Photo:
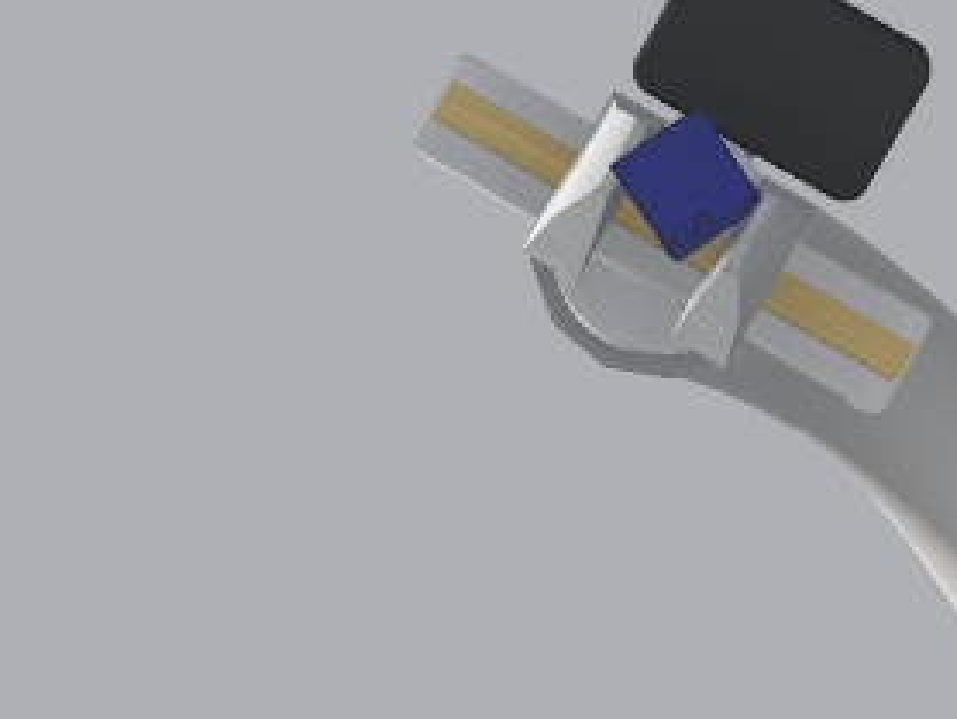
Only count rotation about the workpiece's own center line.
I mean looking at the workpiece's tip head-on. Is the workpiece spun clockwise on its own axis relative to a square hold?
Yes
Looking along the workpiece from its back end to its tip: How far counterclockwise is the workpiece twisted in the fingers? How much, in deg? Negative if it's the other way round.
+27
